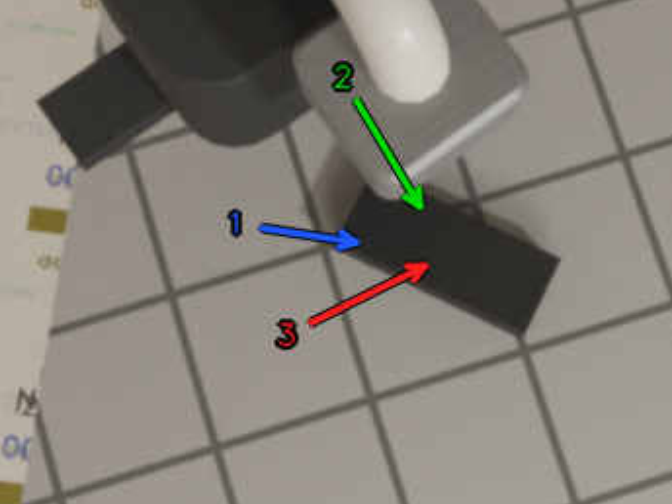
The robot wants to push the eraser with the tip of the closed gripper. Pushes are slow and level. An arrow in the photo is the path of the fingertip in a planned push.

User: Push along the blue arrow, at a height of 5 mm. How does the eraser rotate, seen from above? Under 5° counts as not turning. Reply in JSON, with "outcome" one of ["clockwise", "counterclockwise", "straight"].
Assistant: {"outcome": "straight"}
